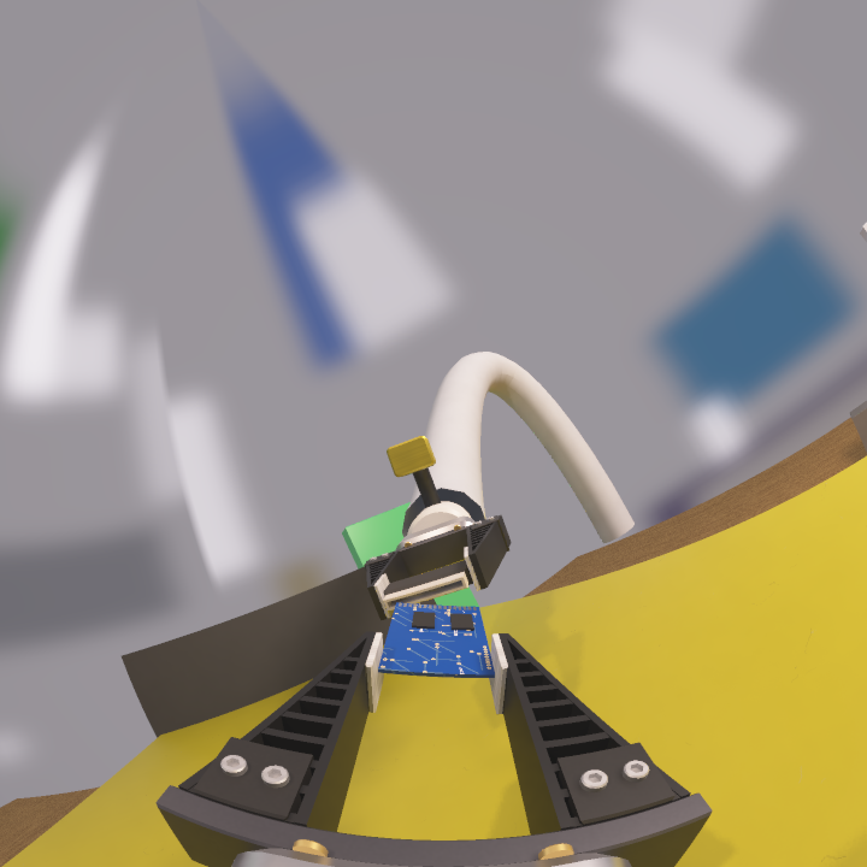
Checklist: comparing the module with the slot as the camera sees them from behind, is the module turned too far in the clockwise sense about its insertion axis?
Yes
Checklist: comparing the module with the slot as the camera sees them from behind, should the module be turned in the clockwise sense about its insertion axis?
No
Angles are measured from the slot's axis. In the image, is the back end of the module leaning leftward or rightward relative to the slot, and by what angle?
Rightward, 6°
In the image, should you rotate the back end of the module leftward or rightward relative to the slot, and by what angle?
Leftward, 6°
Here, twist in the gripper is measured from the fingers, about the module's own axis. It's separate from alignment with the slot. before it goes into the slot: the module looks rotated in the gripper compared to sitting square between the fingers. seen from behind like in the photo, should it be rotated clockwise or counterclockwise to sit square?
counterclockwise
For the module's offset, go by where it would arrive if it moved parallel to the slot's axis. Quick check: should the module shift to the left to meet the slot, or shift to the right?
It should shift to the left.
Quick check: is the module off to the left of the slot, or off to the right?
It's off to the right.
